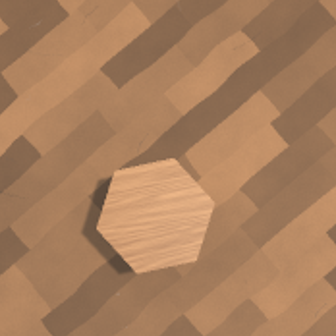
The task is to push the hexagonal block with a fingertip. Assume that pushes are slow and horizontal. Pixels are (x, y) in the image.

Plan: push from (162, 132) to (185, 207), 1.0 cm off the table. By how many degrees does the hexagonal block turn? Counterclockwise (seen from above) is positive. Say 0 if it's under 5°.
-34

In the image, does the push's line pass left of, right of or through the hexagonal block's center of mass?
Right of it

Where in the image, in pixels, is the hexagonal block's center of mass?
(152, 218)

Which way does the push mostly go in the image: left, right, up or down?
down
